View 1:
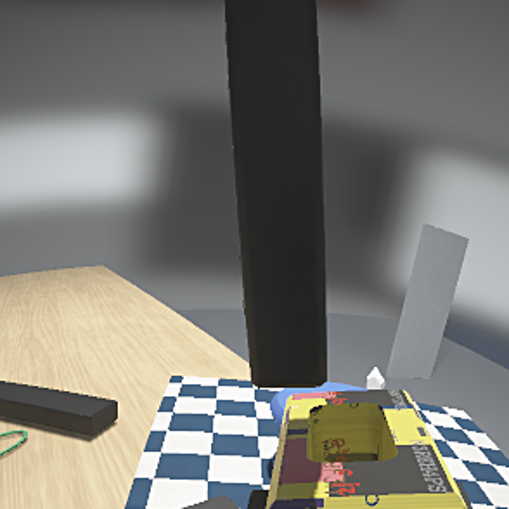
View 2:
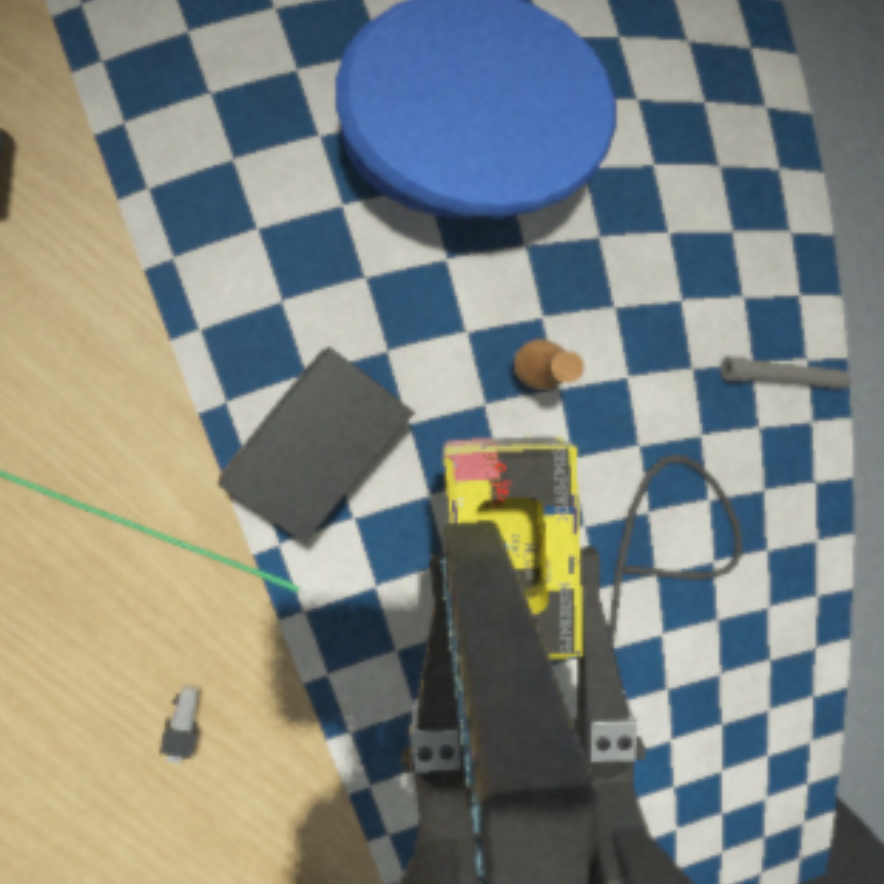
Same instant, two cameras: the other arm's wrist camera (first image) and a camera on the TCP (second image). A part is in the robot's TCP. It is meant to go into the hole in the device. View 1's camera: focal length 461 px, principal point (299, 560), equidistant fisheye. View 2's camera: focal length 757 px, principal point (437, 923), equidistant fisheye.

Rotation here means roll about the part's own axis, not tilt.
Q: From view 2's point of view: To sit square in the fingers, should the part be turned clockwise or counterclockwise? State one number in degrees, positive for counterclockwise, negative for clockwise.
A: 0
